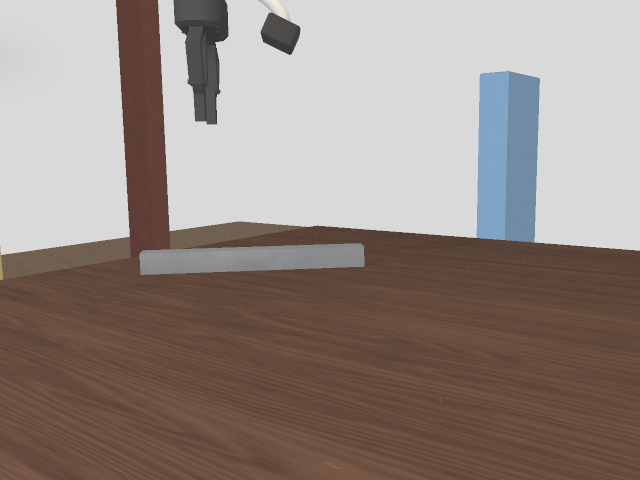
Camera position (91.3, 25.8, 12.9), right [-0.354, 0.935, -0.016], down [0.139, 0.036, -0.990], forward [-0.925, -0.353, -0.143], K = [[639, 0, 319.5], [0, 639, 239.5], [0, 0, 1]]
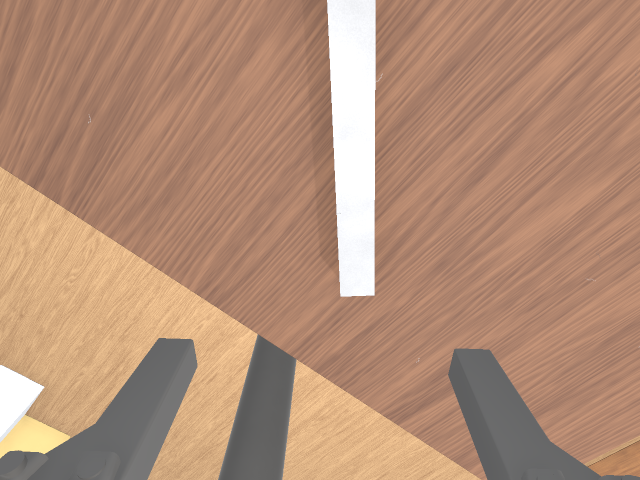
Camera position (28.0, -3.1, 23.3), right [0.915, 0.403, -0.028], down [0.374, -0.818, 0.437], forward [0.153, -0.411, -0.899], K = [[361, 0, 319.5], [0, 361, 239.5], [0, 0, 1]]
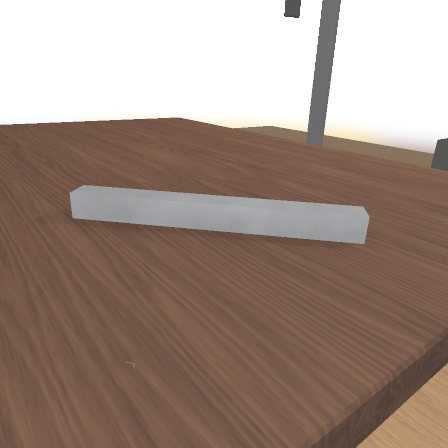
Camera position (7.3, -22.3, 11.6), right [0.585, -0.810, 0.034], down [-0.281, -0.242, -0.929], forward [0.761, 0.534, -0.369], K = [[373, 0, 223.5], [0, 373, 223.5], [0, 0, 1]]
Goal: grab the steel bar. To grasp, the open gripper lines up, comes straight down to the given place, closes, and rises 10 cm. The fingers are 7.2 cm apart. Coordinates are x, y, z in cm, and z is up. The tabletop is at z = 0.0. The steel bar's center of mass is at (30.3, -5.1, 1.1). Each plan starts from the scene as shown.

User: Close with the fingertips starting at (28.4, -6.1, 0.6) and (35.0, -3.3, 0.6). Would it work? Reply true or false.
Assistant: true

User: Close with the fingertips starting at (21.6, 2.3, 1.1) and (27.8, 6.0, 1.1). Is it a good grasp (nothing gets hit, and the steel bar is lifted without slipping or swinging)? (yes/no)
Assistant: no

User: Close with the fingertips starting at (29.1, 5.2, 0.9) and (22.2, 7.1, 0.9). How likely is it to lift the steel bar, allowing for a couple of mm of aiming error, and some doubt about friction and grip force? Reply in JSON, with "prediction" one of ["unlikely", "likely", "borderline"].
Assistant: {"prediction": "unlikely"}

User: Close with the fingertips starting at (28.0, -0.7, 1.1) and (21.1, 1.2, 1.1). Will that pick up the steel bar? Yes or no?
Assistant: No

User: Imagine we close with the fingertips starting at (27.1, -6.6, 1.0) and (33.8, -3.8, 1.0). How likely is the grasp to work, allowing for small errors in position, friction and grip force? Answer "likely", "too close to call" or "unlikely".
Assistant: likely

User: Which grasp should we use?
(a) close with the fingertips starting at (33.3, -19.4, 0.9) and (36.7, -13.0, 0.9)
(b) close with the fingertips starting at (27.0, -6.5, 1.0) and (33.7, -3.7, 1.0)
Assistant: (b)

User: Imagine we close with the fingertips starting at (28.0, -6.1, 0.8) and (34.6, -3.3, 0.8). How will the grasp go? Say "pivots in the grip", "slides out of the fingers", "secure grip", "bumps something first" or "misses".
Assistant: secure grip

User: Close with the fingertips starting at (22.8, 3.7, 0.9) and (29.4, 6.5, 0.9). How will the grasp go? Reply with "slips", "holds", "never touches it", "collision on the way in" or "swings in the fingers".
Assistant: swings in the fingers

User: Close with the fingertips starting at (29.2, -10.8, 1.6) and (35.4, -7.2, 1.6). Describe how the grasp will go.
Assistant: It swings in the fingers, since they grip too far from its center of mass.

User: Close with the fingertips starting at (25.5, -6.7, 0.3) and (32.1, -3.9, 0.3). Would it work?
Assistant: Yes.

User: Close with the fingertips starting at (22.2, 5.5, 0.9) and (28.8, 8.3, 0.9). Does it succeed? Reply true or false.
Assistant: false
